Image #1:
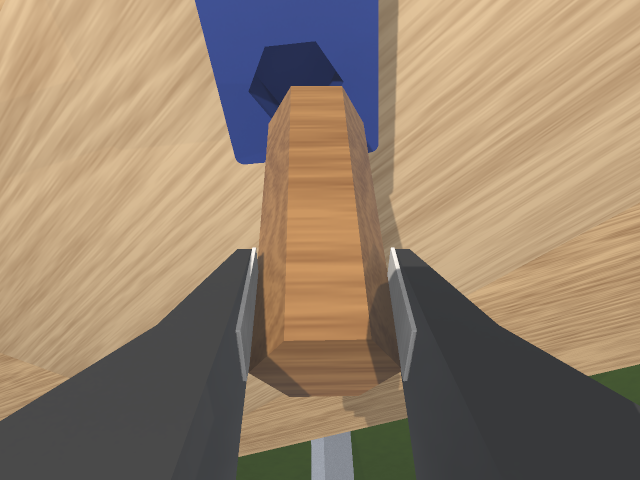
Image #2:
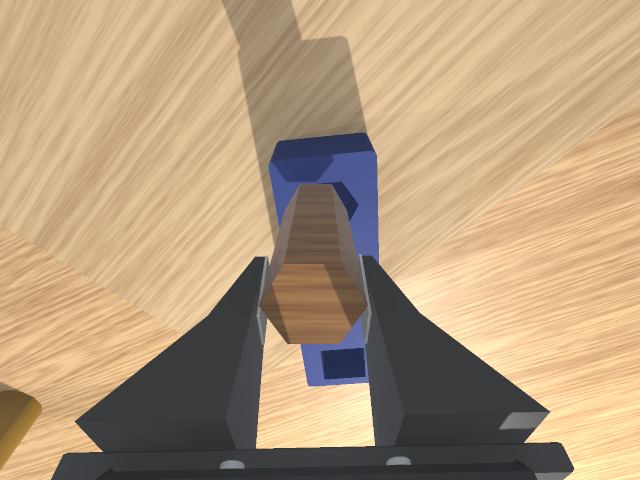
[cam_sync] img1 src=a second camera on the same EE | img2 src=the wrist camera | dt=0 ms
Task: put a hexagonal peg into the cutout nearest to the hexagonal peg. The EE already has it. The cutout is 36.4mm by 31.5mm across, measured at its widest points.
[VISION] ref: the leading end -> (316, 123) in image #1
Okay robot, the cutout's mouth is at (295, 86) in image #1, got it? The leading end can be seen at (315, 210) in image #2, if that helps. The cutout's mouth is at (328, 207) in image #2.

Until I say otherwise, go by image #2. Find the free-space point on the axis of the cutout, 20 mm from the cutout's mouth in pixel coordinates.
(329, 223)

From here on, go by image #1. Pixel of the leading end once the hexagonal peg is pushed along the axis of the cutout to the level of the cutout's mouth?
(315, 102)

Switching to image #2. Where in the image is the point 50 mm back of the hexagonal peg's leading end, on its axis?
(314, 248)

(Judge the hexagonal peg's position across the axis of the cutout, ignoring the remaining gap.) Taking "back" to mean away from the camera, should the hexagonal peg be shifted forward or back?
back

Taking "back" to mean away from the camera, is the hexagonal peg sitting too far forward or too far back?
too far forward

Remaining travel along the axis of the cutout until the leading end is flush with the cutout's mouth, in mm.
17 mm

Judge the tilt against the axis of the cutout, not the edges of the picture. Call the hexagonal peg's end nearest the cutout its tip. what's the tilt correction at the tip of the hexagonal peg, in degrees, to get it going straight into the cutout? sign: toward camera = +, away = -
+7.2°

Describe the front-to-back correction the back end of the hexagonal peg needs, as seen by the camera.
Leaning away from the camera

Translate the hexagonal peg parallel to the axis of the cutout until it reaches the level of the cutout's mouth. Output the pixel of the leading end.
(315, 197)

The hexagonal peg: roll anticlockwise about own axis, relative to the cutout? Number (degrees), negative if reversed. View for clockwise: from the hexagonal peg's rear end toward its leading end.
-5.8

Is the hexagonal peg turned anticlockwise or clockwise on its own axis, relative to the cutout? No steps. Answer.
clockwise

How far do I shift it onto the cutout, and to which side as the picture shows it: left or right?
7 mm to the right

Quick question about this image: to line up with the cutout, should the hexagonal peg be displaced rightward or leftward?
It should be displaced rightward.

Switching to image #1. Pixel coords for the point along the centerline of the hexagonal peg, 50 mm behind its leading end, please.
(320, 227)

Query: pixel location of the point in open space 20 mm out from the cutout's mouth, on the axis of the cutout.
(294, 110)

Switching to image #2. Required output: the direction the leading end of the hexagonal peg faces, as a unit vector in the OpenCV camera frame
[0.00, -0.40, 0.92]
